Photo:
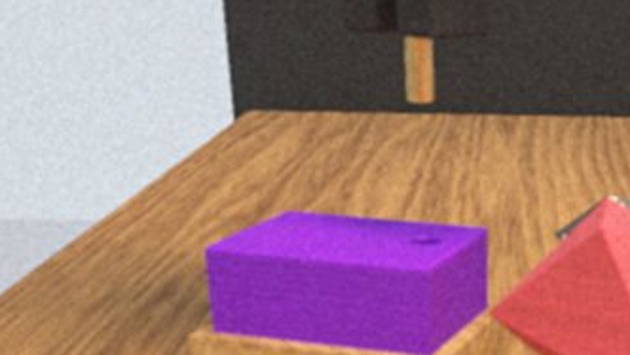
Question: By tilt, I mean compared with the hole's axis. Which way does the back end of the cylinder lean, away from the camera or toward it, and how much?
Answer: Toward the camera, 7 degrees.

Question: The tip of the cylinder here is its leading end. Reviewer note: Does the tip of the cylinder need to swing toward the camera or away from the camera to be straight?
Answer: The tip needs to swing 7° toward the camera.
